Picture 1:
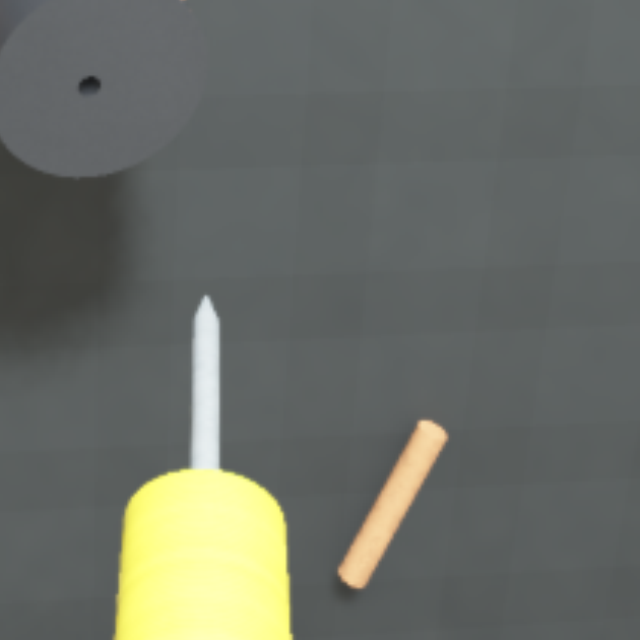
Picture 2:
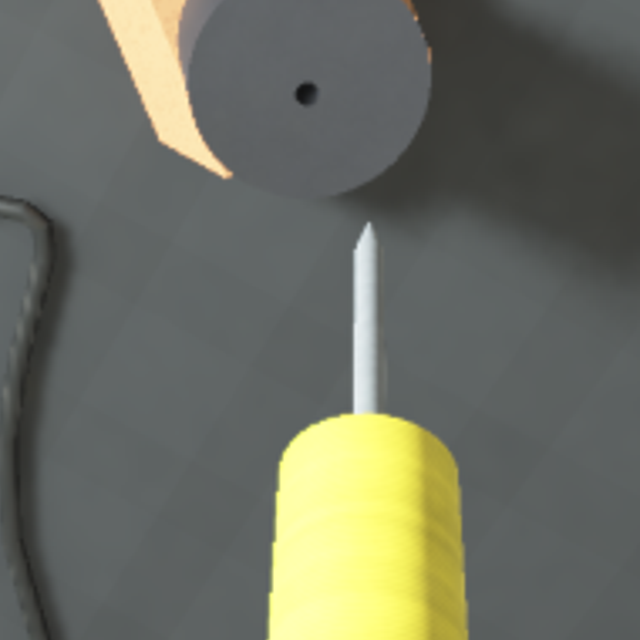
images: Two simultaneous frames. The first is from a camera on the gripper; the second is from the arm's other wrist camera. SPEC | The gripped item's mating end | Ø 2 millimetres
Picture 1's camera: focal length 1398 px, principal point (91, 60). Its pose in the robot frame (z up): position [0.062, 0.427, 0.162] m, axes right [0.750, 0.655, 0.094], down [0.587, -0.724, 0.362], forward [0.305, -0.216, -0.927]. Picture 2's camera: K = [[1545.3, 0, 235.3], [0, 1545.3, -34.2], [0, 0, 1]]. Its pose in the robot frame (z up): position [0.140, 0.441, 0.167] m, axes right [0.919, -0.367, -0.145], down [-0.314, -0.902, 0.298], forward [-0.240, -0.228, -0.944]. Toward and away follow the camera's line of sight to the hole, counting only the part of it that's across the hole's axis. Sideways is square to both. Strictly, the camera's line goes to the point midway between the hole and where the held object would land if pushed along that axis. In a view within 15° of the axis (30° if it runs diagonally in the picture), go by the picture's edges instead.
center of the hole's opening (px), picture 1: (89, 86)
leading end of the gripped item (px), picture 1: (206, 297)
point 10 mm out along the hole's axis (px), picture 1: (118, 140)
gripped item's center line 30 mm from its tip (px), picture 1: (202, 605)
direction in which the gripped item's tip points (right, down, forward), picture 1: [0.08, -0.51, 0.86]
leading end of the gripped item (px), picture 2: (370, 224)
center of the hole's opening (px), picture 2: (307, 94)
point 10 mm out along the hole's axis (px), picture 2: (322, 126)
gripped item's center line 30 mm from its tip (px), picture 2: (368, 564)
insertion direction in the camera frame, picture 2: [-0.10, -0.21, 0.97]
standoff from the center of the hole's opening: 3.37 cm
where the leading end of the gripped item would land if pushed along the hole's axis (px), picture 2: (306, 93)
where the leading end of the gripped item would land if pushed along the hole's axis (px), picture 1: (89, 85)

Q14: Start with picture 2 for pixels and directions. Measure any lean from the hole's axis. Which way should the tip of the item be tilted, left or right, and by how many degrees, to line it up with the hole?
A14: Left, 17 degrees

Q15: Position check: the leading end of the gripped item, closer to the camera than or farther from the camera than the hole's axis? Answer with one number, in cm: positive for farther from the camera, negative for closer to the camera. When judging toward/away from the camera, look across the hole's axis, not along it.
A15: -0.01

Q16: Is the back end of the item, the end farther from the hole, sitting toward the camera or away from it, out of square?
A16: Away from it

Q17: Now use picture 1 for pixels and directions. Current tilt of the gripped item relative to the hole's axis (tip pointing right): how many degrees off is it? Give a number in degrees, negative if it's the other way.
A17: 19
